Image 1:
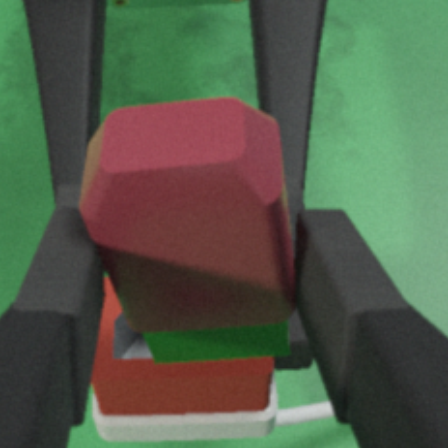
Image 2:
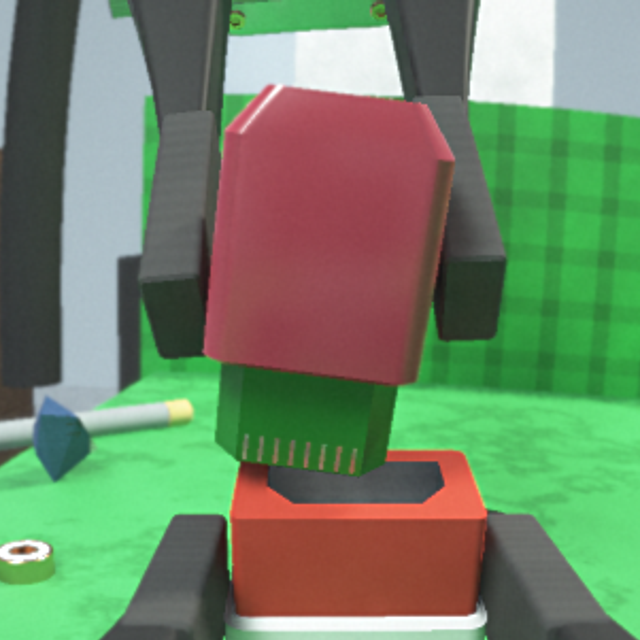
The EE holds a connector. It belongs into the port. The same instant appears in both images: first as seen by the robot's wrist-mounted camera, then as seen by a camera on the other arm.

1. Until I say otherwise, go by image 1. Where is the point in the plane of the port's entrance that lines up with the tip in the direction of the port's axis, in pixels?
[222, 338]

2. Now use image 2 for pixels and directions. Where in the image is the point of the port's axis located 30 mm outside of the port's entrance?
[360, 259]

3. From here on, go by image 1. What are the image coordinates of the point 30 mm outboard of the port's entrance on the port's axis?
[169, 217]

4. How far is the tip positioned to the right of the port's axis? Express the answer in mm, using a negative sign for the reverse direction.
7.5

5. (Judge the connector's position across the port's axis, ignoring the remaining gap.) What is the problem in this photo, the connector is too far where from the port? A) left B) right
B

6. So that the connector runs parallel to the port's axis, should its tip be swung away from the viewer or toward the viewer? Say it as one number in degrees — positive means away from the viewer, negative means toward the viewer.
1

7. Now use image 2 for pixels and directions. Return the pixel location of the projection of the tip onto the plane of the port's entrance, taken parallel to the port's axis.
[300, 471]

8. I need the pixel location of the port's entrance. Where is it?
[356, 481]

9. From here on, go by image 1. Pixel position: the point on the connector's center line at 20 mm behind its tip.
[204, 260]

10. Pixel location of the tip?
[222, 328]

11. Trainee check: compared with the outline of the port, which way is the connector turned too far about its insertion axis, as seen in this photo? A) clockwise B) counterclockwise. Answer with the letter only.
A

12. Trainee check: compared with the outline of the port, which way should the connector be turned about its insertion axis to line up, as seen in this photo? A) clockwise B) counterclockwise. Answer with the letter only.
B

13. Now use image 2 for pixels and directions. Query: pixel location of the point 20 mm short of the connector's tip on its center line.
[318, 308]

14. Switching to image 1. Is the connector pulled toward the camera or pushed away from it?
pulled

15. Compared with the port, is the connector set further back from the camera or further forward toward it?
Further forward

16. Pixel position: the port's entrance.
[179, 324]

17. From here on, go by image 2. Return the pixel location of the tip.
[300, 450]

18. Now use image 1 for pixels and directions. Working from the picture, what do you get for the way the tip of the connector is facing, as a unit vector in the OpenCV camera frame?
[0.16, 0.65, 0.74]

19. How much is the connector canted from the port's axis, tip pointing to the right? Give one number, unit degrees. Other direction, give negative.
7

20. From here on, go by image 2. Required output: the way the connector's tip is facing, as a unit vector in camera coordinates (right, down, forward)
[-0.13, 0.88, 0.45]
